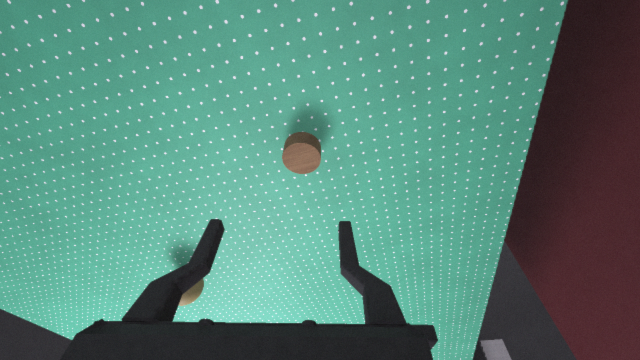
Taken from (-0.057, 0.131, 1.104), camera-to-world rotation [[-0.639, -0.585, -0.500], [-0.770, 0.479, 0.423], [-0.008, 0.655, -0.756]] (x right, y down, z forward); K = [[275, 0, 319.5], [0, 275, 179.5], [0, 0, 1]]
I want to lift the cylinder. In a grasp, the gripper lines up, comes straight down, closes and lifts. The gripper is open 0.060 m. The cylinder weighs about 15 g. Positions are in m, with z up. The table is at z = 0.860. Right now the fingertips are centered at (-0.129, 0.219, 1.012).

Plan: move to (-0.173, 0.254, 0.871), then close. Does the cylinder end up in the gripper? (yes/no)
yes

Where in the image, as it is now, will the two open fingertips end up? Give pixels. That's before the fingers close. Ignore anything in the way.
(273, 154) and (330, 155)
